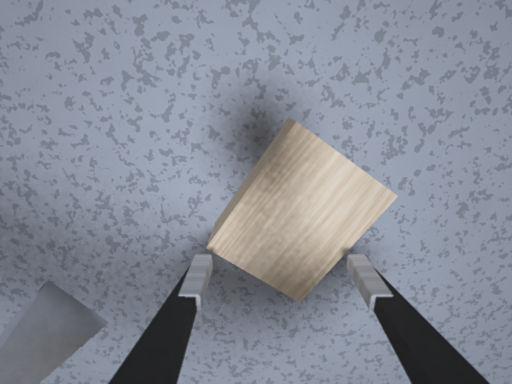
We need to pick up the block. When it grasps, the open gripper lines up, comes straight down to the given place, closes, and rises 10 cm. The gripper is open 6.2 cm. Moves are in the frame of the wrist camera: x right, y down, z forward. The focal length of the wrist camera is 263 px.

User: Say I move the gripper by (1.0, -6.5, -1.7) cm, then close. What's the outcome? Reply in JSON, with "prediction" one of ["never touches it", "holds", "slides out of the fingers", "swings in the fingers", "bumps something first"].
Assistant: {"prediction": "never touches it"}

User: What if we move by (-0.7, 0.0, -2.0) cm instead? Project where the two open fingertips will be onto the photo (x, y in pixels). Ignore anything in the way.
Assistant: (186, 274) and (346, 274)

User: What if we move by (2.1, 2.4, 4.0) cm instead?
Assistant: (257, 283) and (358, 283)

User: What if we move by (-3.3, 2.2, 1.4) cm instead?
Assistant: (153, 296) and (273, 296)
